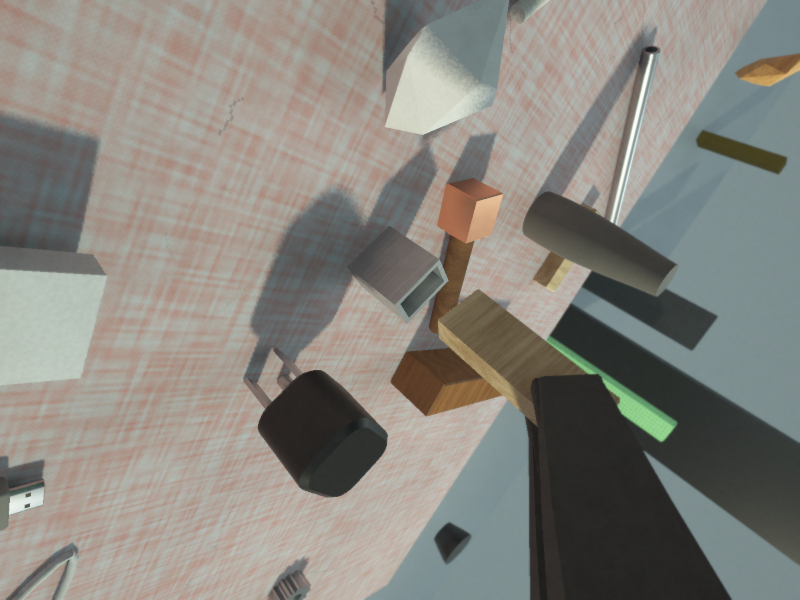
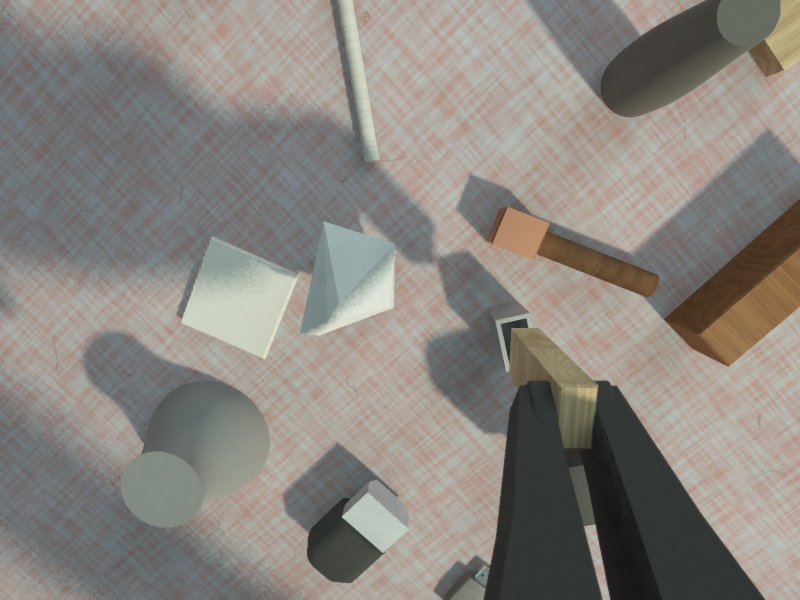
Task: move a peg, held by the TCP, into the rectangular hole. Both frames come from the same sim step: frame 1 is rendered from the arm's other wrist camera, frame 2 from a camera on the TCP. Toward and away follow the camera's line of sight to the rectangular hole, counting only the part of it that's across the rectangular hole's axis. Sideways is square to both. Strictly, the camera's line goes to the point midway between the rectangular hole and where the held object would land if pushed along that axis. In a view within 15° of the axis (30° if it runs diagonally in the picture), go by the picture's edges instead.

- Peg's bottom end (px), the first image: [457, 312]
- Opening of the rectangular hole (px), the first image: [422, 292]
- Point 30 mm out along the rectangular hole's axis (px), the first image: [498, 348]
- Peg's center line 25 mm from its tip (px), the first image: [524, 368]
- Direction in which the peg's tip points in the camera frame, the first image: [-0.63, -0.57, 0.52]
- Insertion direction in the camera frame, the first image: [-0.66, -0.52, 0.55]
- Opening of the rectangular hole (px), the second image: [518, 342]
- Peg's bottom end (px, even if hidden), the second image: [523, 351]
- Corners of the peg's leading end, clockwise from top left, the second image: [512, 329], [536, 329], [534, 372], [510, 372]
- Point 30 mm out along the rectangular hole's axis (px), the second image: [538, 370]
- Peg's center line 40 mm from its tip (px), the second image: [565, 404]
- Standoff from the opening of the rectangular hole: 13.8 mm
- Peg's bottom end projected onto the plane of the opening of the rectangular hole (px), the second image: [515, 340]
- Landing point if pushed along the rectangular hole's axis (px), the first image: [424, 288]
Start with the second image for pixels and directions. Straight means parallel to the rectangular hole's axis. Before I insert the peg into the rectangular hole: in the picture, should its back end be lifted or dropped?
Lifted
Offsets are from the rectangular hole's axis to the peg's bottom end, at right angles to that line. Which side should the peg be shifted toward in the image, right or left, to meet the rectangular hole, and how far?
Right, 1.0 mm
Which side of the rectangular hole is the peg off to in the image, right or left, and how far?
Left, 1.0 mm
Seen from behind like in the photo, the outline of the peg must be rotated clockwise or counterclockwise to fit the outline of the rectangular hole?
counterclockwise
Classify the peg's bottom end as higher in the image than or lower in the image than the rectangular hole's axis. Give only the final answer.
Higher
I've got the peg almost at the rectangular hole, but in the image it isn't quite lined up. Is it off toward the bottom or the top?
top
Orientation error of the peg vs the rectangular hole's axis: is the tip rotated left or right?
Left
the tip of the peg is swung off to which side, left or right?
left
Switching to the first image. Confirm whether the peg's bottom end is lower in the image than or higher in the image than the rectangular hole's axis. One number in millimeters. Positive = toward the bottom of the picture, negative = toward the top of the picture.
-1.3
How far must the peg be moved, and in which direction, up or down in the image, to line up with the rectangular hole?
1.3 mm down
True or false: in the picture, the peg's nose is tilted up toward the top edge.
True
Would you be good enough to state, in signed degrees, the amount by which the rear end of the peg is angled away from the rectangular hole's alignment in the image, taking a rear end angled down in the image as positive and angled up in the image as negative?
+3°
